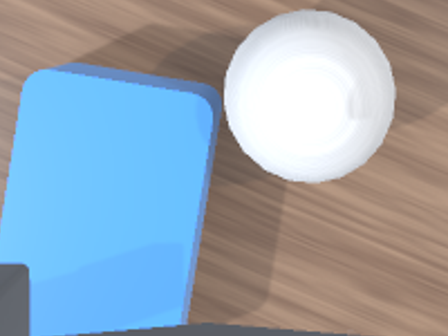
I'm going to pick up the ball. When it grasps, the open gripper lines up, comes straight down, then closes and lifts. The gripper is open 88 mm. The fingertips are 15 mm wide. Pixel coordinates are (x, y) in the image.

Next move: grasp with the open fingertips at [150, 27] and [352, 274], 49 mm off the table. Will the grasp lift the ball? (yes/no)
no
